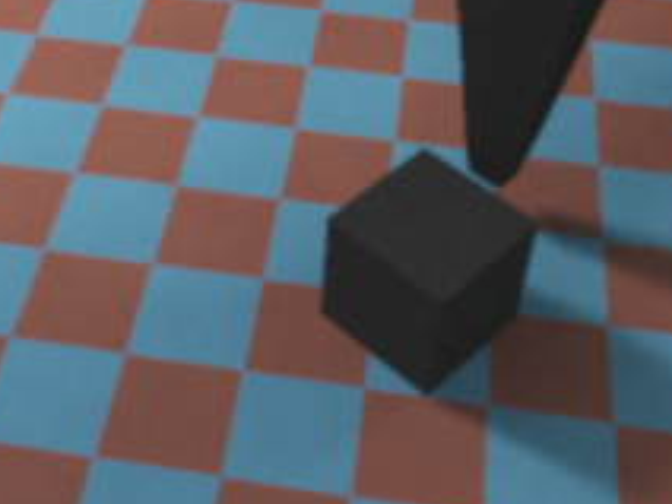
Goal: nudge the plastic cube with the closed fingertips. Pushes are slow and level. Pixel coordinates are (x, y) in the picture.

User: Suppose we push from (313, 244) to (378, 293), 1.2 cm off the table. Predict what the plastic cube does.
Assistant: It slides, and turns counterclockwise by about 15° (seen from above).
